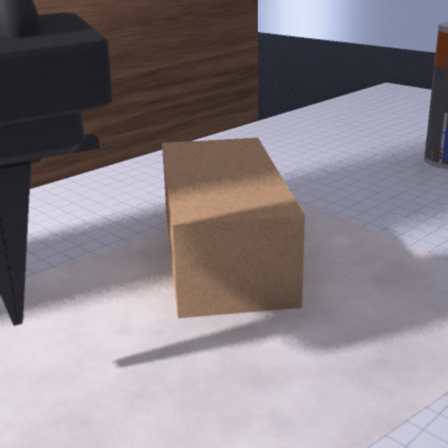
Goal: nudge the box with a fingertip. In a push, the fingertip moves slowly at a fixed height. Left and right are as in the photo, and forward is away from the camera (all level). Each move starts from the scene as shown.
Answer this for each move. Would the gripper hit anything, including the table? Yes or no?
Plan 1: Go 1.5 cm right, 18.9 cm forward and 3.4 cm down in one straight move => No
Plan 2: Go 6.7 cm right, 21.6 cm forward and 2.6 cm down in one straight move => Yes
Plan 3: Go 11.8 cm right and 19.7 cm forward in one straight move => Yes
